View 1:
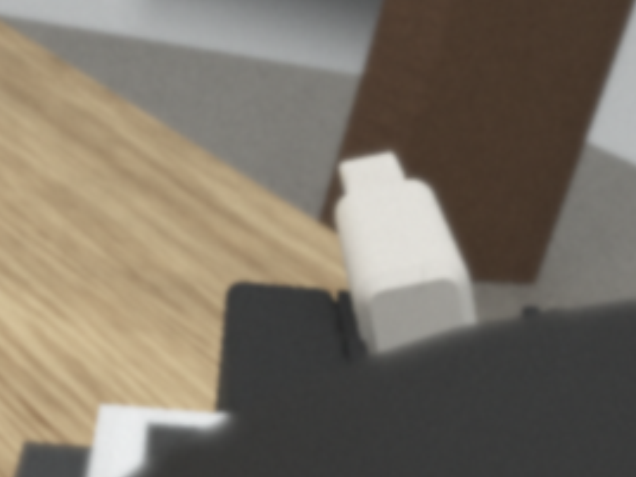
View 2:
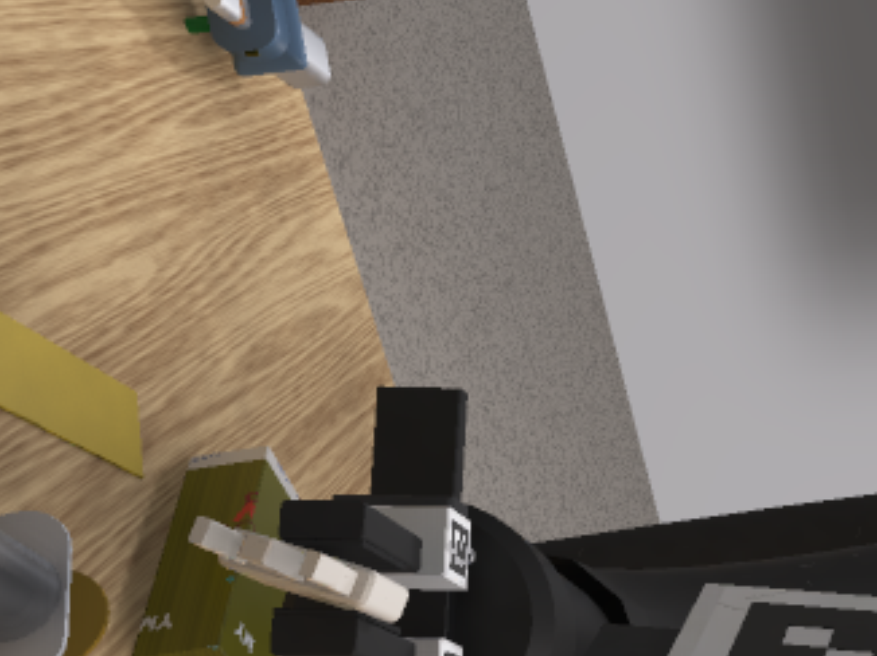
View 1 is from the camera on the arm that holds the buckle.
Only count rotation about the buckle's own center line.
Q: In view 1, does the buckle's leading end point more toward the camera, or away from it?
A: away

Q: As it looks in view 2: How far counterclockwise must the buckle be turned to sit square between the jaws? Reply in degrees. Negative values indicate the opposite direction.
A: 17

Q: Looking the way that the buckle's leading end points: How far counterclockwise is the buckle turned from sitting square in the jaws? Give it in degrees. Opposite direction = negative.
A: 17

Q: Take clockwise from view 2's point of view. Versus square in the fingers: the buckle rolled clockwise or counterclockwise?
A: clockwise

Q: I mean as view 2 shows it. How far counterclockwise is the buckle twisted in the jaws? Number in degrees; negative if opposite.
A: -17
